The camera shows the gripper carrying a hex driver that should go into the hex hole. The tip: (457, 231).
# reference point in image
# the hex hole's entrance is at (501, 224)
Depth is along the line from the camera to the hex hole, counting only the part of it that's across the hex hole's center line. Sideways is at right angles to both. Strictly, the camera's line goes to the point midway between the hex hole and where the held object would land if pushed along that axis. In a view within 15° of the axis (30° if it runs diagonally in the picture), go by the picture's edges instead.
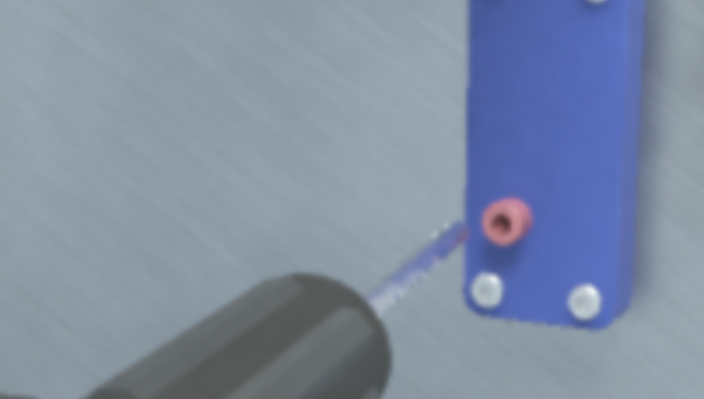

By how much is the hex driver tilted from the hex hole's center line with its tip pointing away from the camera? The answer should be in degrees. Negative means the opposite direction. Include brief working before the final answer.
Tip at (457, 231)
50 mm back along its center line: (372, 302)
If it were straight, that would be at (311, 294)
The difference has a component of 48.6 px towards the camera
At about 6.19 px/mm, that's 48.6 / 6.19 = 7.9 mm
Its rear end leans asin(7.9 / 50) = 9° that way, so its tip points away from the camera
=> 9

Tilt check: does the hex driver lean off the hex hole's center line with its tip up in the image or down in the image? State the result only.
Up

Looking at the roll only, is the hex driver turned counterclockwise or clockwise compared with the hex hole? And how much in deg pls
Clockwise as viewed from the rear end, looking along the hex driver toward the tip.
Unclear from this view: probably between 28 deg clockwise and 10 deg counterclockwise. I'd look again from closer, or from another side.

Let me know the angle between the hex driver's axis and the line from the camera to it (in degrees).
18 deg

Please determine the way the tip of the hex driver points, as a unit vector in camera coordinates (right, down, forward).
[0.05, -0.24, 0.97]

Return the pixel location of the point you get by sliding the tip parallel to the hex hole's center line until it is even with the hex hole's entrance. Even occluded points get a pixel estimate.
(493, 215)
